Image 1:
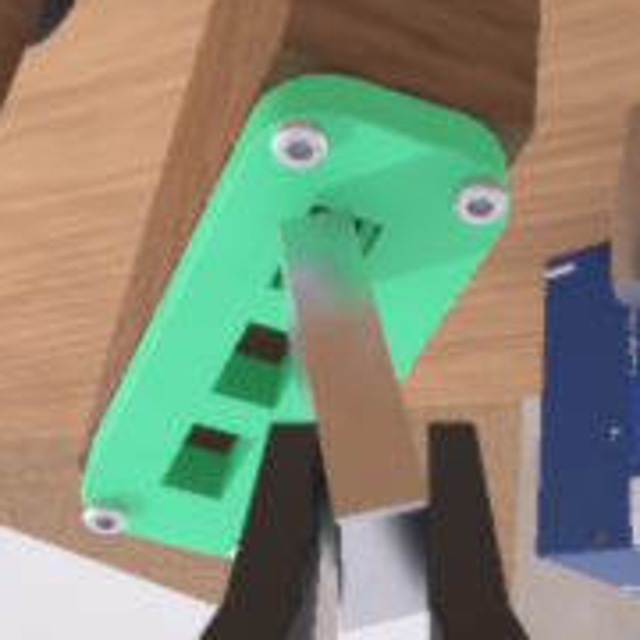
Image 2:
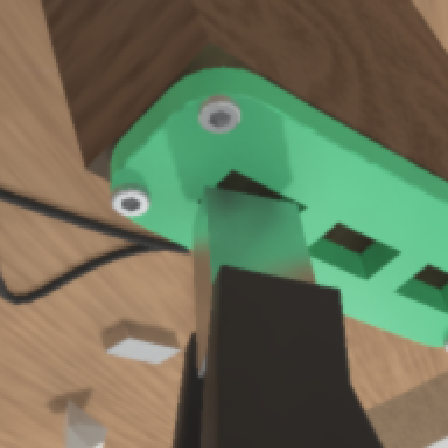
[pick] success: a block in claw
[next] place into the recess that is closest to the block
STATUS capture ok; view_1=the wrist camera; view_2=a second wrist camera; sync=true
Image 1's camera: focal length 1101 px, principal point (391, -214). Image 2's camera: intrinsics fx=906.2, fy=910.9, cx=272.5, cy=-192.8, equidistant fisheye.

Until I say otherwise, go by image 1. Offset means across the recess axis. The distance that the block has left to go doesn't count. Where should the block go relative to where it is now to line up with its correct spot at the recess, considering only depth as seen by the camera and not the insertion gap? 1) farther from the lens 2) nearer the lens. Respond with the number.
1
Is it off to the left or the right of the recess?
left
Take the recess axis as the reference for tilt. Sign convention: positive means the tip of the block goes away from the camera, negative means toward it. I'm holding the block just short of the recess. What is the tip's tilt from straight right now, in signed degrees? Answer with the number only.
7
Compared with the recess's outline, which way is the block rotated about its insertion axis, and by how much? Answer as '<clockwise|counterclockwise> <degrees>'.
counterclockwise 23
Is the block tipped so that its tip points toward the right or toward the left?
Its tip points toward the left.
